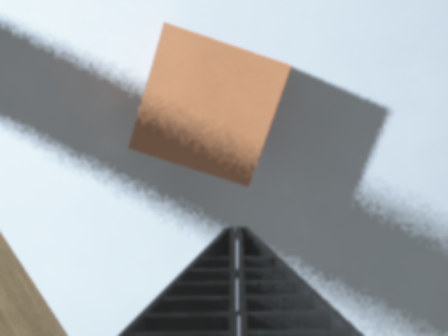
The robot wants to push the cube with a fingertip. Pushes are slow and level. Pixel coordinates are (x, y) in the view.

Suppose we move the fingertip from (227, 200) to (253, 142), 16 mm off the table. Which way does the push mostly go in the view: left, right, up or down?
up

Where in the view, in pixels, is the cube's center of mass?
(210, 101)

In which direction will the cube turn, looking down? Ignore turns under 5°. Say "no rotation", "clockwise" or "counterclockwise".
counterclockwise
